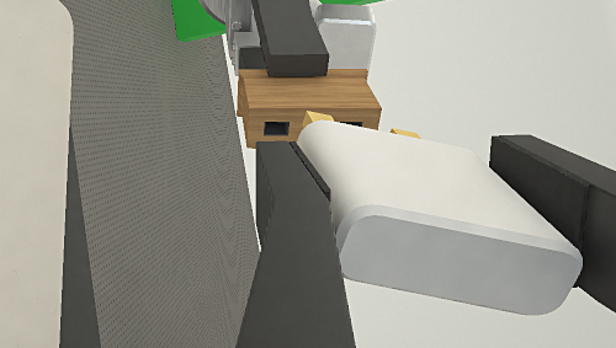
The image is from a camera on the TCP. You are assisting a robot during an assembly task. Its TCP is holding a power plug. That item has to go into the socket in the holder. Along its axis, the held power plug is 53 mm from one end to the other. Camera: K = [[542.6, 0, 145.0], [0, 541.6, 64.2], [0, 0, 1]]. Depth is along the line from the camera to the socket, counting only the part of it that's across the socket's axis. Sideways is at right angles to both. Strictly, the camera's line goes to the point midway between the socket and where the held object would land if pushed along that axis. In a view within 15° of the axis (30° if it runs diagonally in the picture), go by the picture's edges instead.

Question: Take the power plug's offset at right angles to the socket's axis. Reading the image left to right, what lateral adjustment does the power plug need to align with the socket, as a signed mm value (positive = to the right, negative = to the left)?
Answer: -11.6 mm
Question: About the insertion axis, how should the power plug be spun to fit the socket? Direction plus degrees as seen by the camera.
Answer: CCW 13°
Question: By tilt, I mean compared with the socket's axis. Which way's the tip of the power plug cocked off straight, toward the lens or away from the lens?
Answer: Away
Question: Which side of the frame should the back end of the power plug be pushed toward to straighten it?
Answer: Left
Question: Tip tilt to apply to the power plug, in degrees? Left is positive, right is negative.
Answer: -5°
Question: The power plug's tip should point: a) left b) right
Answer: b
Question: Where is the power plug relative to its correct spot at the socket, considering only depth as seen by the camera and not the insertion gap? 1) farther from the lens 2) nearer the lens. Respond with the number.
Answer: 2
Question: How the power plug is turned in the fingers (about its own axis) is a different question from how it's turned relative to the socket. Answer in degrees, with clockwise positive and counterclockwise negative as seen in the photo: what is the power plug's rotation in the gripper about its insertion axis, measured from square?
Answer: +13°
